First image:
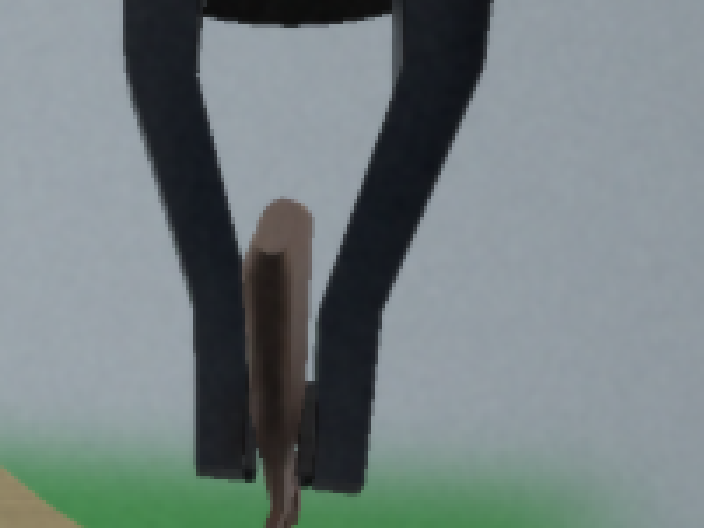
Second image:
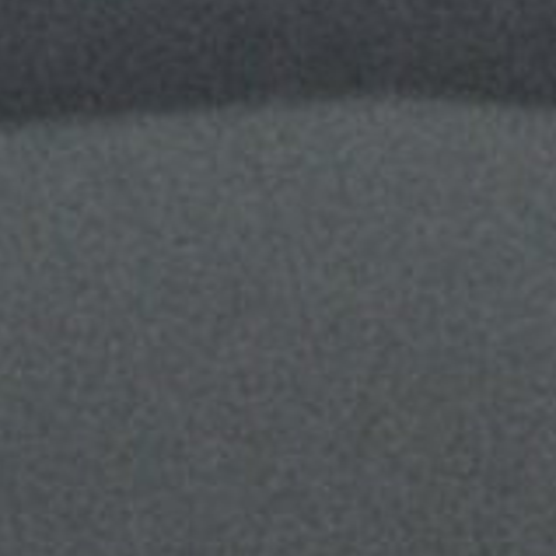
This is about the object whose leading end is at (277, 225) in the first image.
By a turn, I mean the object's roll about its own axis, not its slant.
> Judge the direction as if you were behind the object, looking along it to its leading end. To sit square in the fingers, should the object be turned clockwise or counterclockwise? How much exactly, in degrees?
clockwise, 15°
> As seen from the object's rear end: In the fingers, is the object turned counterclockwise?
yes
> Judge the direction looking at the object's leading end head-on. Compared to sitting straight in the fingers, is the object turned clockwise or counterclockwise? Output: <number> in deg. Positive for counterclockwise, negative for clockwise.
-15
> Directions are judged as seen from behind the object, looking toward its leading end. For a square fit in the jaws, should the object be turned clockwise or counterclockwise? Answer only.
clockwise
